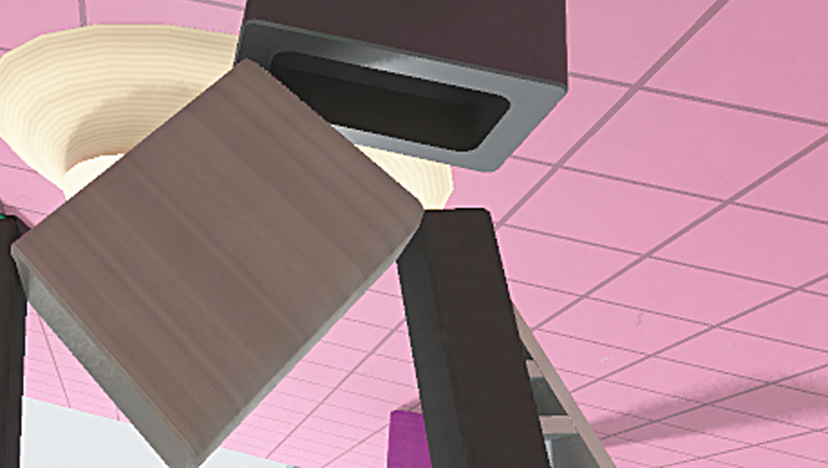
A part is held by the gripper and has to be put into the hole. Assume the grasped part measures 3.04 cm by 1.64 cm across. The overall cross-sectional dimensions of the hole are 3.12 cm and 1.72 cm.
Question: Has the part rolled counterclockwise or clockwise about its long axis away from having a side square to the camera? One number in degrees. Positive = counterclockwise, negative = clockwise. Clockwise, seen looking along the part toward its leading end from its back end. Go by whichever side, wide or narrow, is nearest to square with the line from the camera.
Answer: 12

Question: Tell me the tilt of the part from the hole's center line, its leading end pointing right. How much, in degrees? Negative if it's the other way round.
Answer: 33

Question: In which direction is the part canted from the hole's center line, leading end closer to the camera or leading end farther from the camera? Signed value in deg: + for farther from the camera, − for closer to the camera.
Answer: 10
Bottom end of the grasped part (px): (321, 156)
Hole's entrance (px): (378, 103)
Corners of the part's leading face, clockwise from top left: (248, 55), (428, 208), (394, 257), (234, 114)
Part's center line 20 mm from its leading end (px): (216, 252)
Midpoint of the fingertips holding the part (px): (214, 232)
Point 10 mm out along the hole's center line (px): (371, 169)
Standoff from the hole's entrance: 9.6 mm
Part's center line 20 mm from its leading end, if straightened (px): (301, 304)
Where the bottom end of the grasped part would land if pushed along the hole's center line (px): (330, 94)
